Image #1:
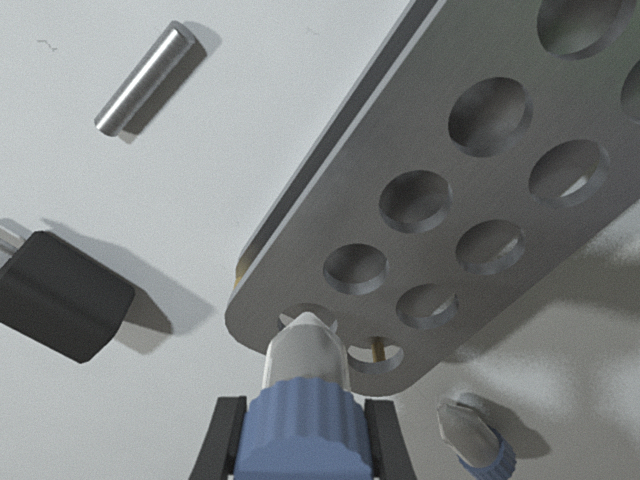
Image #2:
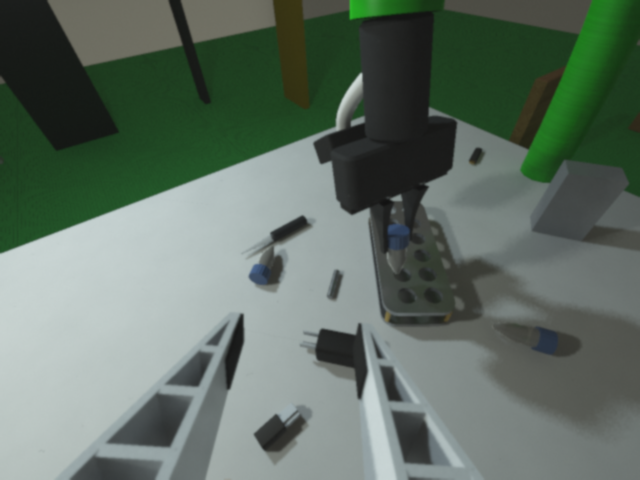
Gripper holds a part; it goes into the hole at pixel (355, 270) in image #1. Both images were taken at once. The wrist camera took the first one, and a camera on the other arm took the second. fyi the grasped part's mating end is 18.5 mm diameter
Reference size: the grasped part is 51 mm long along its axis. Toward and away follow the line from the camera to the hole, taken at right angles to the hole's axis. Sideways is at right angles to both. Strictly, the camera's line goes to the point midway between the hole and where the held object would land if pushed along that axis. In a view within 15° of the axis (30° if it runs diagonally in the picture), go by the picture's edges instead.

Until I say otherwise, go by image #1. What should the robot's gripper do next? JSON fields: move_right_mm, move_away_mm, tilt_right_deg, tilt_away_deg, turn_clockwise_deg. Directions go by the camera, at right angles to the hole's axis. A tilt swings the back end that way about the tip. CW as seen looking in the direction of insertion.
{"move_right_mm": 13.6, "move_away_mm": -2.5, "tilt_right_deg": -1, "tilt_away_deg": 13, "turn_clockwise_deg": 0}
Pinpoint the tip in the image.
(307, 319)
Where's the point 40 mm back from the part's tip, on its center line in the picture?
(304, 435)
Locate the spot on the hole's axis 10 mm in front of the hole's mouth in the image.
(358, 293)
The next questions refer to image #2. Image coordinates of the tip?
(396, 272)
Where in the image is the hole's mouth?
(402, 274)
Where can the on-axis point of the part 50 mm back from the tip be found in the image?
(396, 231)
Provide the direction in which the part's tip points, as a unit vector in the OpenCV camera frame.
[0.14, 0.81, 0.57]
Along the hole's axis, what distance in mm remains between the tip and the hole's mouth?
17.0 mm
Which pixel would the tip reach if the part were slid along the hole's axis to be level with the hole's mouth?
(394, 282)
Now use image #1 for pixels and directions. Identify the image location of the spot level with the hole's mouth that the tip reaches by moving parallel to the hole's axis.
(309, 278)
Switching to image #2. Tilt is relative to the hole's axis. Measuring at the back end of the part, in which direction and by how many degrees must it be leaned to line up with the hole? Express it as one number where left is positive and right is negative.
-9°
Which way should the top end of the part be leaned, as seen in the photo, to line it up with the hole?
Right
